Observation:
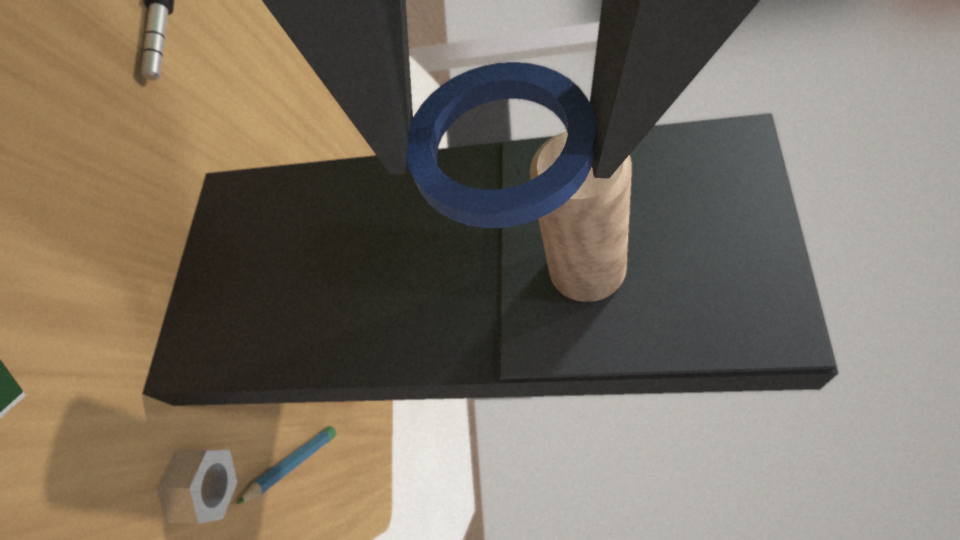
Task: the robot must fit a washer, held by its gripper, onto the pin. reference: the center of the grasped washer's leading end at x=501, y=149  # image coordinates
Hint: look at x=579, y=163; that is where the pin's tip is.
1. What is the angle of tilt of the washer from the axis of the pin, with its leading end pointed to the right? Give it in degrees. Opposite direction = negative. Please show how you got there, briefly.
Leading end at x=501, y=149
10 mm back along its center line: x=494, y=116
If it were straight, that would be at x=493, y=116
The difference has a component of 0.9 px to the right
At about 5.3 px/mm, that's 0.9 / 5.3 = 0.2 mm
Its tail end leans asin(0.2 / 10) = 1° that way, so its leading end points to the left
Answer: -1
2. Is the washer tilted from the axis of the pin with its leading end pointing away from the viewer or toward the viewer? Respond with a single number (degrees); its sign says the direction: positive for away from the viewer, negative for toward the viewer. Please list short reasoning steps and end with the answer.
Leading end at x=501, y=149
10 mm back along its center line: x=494, y=116
If it were straight, that would be at x=493, y=116
The difference has a component of 0.2 px away from the viewer
At about 4.05 px/mm, that's 0.2 / 4.05 = 0.0 mm
Its tail end leans asin(0.0 / 10) = 0° that way
Answer: 0
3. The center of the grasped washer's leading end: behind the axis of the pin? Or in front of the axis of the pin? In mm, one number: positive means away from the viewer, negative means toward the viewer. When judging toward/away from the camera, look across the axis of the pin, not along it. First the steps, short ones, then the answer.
Leading end at x=501, y=149, pin at x=579, y=163
Gap along the axis ≈ 25.8 mm
Pushed straight on, it lands at x=519, y=216
Its miss has a component of 42.4 px toward the viewer
Scale that way ≈ 3.38 px/mm
Offset = 42.4 / 3.38 = 12.5 mm
Answer: -12.5
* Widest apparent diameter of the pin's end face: 87 px
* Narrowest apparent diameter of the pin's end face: 69 px
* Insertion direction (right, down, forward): [0.19, 0.45, 0.87]
